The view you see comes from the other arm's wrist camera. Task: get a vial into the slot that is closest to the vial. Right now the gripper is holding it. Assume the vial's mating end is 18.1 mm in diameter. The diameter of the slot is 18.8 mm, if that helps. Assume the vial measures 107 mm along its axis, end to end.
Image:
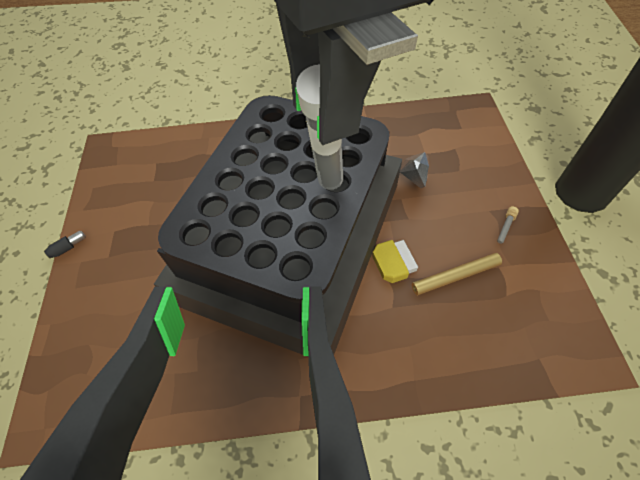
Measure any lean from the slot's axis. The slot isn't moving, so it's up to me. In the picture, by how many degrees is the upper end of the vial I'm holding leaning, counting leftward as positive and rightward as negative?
2°
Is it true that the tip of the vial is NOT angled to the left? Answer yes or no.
yes
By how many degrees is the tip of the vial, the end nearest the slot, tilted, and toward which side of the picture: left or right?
2° to the right
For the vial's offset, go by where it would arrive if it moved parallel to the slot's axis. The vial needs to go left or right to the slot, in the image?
Right
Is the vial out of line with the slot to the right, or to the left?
left
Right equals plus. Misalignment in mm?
-4.3 mm
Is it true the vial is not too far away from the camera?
Yes
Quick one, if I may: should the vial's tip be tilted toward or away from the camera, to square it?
Toward
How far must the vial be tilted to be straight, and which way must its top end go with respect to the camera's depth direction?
16 degrees, top end away from the camera
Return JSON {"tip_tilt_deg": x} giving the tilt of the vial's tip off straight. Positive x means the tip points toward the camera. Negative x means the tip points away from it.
{"tip_tilt_deg": -16}
